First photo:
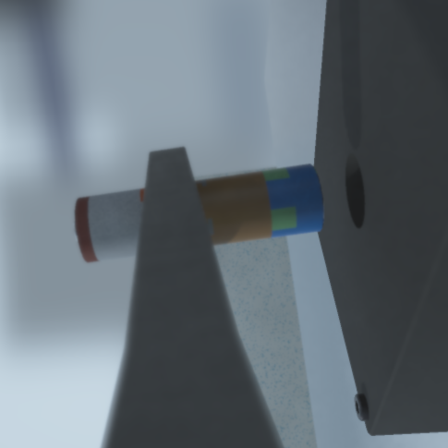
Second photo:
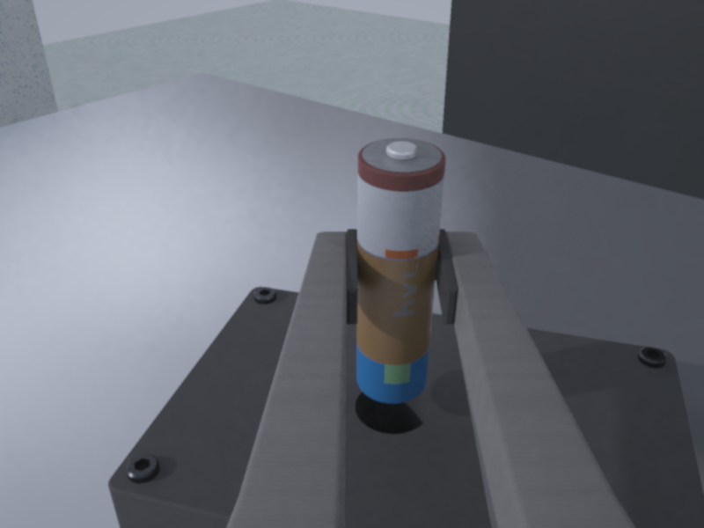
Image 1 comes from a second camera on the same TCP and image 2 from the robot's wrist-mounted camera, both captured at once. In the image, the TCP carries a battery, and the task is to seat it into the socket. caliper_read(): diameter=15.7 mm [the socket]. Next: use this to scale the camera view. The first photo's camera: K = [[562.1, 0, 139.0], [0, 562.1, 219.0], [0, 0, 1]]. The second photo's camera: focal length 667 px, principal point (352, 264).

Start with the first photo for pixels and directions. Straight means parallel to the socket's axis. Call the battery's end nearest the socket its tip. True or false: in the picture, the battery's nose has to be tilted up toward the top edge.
False
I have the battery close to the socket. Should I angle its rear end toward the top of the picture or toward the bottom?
Top
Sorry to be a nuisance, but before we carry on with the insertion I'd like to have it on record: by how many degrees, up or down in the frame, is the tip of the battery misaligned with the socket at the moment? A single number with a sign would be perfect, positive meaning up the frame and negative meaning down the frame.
+2°
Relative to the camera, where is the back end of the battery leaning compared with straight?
Toward the camera
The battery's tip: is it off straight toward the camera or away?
Away, by 3°.
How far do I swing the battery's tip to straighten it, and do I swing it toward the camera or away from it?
3°, toward the camera
